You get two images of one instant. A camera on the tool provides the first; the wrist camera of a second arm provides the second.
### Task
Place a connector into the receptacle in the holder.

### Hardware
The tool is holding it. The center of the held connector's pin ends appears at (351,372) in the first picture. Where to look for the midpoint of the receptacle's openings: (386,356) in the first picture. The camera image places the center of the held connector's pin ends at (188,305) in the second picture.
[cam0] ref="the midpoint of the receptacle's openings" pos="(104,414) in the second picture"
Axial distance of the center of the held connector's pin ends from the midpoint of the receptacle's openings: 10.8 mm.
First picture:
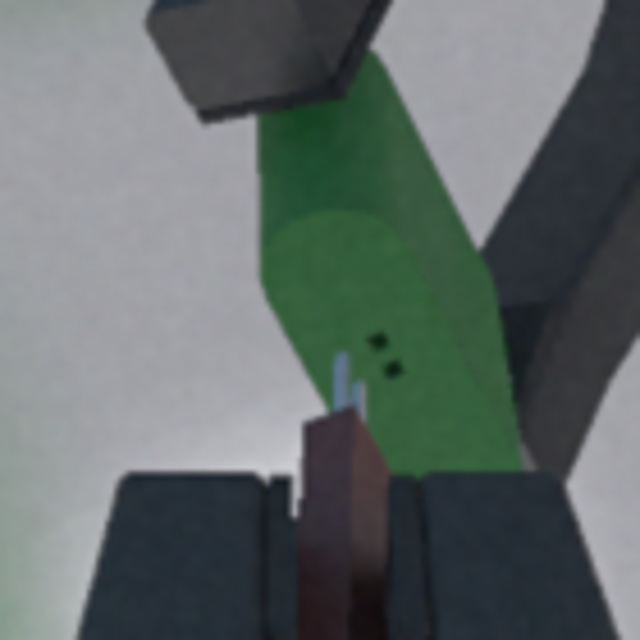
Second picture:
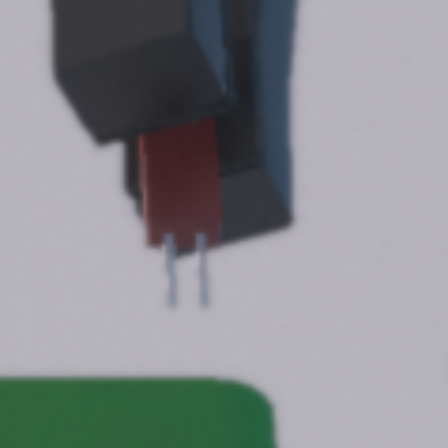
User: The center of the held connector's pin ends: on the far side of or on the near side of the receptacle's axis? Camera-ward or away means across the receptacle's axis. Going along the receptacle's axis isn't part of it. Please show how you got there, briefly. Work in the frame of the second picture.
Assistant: The second picture: tip at (188,305), receptacle at (104,414)
The first picture: tip at (351,372), receptacle at (386,356)
Let g be the gap along the axis, d the offset away from the second picture's camera, and s the offset to the right in the second picture
s ≈ 6.8 mm
In the second picture it looks 8.4 mm out along the axis: 0.81 g - 0.58 d + 0.02 s = 8.4
In the first picture it looks -2.4 mm across the axis (right is positive): -0.97 d - 0.26 s = -2.4
Solving: g = 10.7 mm, d = 0.7 mm
So: Far side
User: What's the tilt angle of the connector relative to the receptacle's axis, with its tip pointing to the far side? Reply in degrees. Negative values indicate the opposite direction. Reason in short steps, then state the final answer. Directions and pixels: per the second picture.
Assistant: Tip at (188,305)
20 mm back along its center line: (176,132)
If it were straight, that would be at (178,121)
The difference has a component of 10.9 px to the far side
At about 8.1 px/mm, that's 10.9 / 8.1 = 1.3 mm
Its tail end leans asin(1.3 / 20) = 4° that way, so its tip points to the near side
So: -4
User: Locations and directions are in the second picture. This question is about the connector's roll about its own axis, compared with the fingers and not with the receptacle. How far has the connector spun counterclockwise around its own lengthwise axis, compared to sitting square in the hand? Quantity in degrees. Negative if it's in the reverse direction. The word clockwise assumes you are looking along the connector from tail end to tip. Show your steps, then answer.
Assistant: Across its tip, its midline runs from (167,305) to (209,305)
Square in the fingers, that would run from (169,311) to (208,299)
So it's rolled about 25° counterclockwise
So: 25
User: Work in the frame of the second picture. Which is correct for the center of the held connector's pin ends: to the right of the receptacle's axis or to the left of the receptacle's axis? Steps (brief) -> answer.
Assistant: Tip at (188,305), receptacle at (104,414)
Gap along the axis ≈ 10.8 mm
Pushed straight in, it lands at (195,416)
Its miss has a component of 90.5 px right
Scale that way ≈ 13.22 px/mm
Offset = 90.5 / 13.22 = 6.8 mm
So: Right
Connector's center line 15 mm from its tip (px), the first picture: (346,522)
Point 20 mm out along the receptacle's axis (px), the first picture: (403,536)
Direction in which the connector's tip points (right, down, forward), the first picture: [0.04, -0.52, 0.85]
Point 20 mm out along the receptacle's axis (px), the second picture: (99,215)
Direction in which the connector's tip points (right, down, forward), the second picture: [-0.01, 0.74, -0.68]
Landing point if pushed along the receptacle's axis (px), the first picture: (344,282)
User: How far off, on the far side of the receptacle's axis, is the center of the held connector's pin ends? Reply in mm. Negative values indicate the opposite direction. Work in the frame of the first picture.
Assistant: -6.4
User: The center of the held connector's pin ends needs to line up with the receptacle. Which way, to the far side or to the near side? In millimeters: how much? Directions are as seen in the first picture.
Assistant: 6.4 mm to the far side
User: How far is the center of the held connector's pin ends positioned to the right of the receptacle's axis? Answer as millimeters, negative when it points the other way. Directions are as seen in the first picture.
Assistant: -2.5
